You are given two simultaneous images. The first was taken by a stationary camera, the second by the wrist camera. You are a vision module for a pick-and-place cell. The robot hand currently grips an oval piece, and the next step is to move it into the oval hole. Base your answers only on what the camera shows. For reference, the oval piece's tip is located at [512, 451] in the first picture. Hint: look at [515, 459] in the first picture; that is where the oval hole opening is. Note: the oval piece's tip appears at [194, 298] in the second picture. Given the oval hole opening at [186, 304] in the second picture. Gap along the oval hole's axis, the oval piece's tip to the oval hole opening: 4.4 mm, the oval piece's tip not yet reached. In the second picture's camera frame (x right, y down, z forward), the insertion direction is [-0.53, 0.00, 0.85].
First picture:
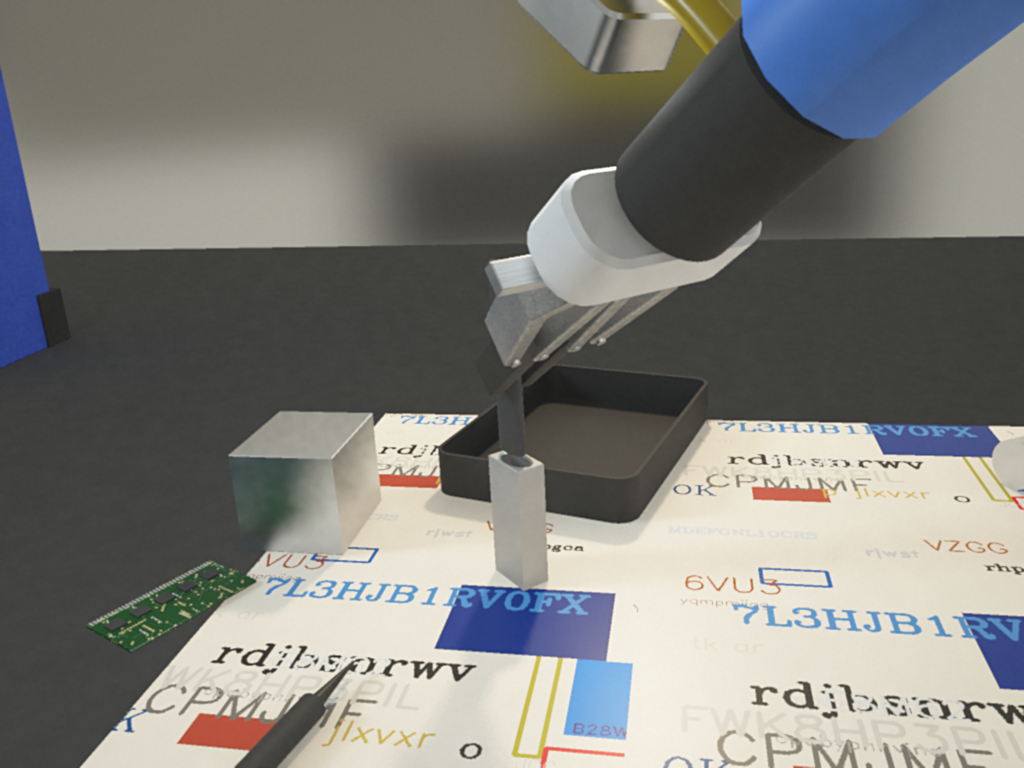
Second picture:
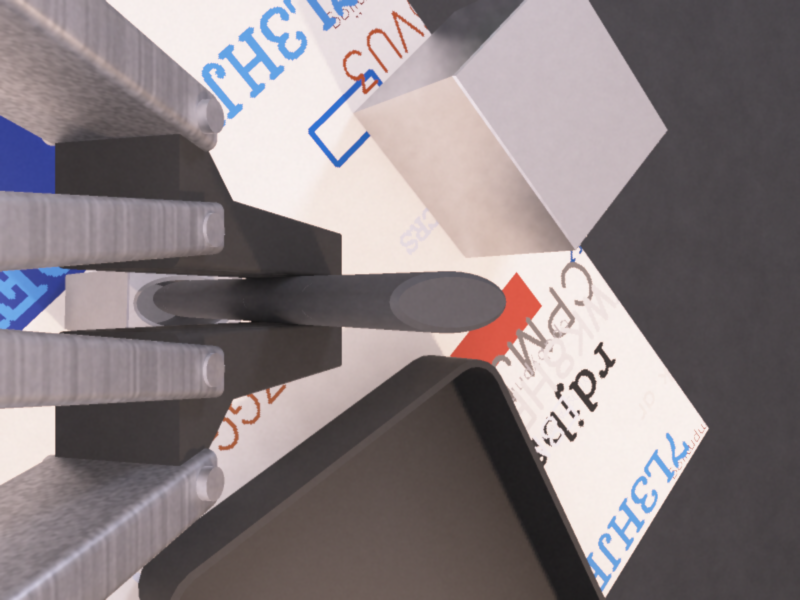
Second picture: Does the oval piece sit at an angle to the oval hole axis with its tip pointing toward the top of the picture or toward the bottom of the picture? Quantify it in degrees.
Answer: 0 deg
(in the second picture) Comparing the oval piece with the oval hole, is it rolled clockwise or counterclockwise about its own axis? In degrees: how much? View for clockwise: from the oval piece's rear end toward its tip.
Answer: counterclockwise, 1 deg
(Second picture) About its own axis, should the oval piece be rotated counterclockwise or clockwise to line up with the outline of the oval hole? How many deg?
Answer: clockwise, 1 deg
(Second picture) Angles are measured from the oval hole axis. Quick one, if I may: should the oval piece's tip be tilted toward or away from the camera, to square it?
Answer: Away
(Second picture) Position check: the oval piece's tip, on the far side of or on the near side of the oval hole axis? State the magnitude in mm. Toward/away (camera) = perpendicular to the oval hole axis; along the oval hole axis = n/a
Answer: far side, 0.4 mm
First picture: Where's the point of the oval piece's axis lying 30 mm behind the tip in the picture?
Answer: [509, 395]
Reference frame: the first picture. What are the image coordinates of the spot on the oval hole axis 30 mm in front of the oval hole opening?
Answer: [512, 404]
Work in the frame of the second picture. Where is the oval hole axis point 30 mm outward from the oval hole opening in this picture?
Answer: [234, 304]
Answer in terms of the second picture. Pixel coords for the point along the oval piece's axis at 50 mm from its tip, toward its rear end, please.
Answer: [294, 300]
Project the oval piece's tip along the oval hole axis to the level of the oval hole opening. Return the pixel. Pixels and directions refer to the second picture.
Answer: [188, 298]
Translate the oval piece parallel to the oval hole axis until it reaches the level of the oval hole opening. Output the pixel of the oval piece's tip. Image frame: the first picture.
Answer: [513, 459]
